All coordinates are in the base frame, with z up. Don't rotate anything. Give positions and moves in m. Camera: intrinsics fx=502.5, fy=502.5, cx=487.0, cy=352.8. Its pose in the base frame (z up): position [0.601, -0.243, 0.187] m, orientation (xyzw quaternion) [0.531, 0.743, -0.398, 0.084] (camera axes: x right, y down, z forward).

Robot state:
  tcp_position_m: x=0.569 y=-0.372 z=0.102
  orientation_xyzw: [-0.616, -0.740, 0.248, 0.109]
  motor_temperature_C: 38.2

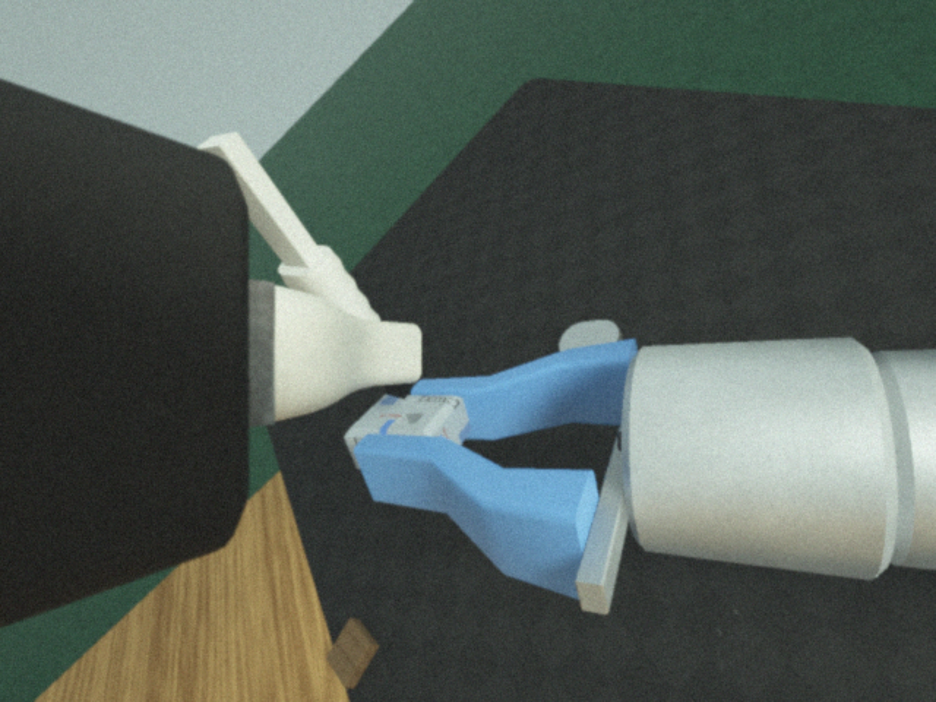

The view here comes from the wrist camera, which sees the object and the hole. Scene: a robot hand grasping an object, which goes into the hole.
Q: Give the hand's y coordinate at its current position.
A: -0.372 m
